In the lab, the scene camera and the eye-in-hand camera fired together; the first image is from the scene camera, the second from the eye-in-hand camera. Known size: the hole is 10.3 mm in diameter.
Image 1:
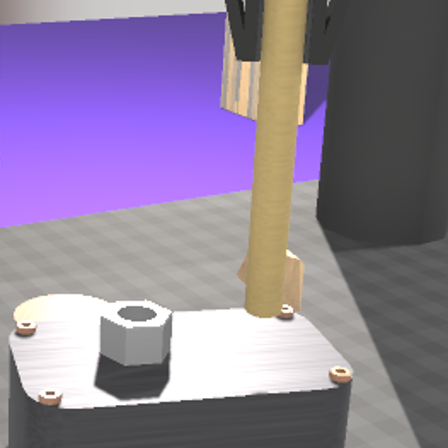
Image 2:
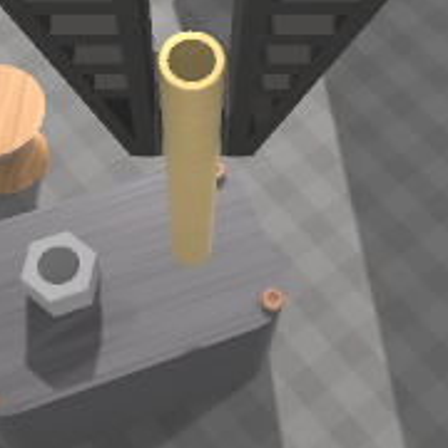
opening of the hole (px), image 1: (136, 313)
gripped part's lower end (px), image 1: (263, 308)
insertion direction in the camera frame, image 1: [-0.03, 0.94, 0.34]
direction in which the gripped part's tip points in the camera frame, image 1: [0.00, 0.88, 0.47]
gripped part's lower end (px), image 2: (191, 246)
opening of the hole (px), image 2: (58, 264)
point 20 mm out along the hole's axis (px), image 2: (47, 229)
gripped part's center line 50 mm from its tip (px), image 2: (191, 171)
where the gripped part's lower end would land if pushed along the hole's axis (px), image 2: (191, 251)
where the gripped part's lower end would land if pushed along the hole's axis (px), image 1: (262, 318)
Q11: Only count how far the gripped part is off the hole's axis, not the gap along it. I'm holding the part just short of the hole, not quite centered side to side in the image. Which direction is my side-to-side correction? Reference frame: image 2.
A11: Leftward.
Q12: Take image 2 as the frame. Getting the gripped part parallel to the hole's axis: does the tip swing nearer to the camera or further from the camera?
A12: nearer
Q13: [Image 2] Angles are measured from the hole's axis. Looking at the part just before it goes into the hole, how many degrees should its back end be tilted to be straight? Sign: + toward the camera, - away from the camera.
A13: -8°
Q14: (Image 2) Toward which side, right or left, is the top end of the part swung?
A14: left
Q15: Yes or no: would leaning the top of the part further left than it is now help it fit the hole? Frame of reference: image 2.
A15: no
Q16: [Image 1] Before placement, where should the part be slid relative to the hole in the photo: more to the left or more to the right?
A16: It should be slid more to the left.
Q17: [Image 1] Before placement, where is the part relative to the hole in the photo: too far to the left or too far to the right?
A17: It's too far to the right.
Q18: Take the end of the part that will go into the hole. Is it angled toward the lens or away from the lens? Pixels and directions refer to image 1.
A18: Away from the lens
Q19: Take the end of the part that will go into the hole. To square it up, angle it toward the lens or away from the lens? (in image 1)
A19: Toward the lens
